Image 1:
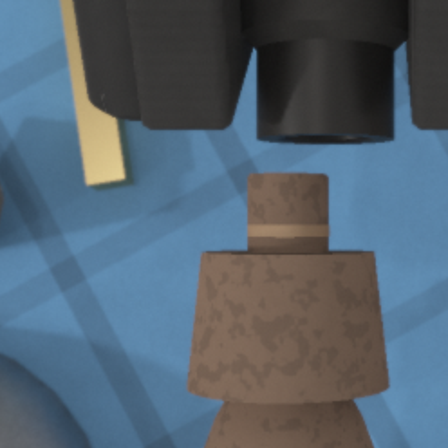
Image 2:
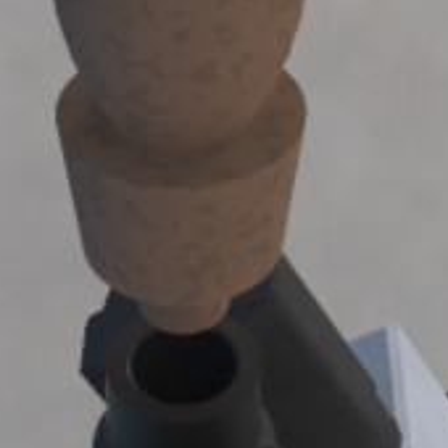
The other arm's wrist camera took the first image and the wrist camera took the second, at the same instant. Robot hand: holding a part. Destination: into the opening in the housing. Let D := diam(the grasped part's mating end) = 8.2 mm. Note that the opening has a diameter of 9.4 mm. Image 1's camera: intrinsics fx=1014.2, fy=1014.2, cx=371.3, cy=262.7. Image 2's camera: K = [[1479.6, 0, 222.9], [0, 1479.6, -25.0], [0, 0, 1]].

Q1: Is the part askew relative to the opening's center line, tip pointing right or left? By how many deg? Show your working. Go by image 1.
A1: Tip at [288, 174]
20 mm back along its center line: [288, 371]
If it were straight, that would be at [288, 371]
The difference has a component of 0.0 px right
At about 9.85 px/mm, that's 0.0 / 9.85 = 0.0 mm
Its rear end leans asin(0.0 / 20) = 0° that way
Answer: 0°
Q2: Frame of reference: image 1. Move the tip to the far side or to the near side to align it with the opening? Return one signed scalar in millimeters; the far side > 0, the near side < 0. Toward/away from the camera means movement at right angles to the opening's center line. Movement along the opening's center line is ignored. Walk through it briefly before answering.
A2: Image 1: tip at [288, 174], opening at [325, 139]
Image 2: tip at [183, 301], opening at [183, 361]
Let g be the gap along the axis, d the offset away from image 1's camera, and s the offset to the right in image 1
s ≈ -3.8 mm
In image 1 it looks 3.5 mm out along the axis: 1.0 g + 0.08 d = 3.5
In image 2 it looks 0.1 mm across the axis (right is positive): -0.99 d - 0.11 s = 0.1
Solving: g = 3.5 mm, d = 0.3 mm
Answer: -0.3
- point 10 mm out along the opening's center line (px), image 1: [325, 238]
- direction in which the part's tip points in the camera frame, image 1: [0.00, -1.00, -0.04]
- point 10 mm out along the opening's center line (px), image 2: [182, 277]
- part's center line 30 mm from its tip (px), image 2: [180, 20]
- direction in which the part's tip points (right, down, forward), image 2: [0.00, 0.85, 0.52]
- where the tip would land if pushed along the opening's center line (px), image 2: [184, 330]
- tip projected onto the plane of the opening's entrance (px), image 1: [288, 139]
